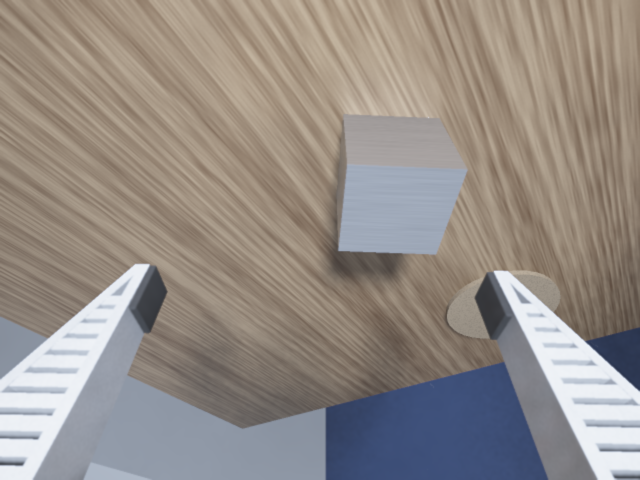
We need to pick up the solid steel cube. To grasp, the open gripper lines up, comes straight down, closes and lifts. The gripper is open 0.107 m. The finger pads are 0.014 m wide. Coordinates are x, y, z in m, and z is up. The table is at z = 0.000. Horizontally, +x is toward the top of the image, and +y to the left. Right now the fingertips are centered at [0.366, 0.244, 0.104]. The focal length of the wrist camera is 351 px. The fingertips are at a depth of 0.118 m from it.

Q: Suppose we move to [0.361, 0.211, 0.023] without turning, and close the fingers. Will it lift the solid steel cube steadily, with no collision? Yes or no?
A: Yes
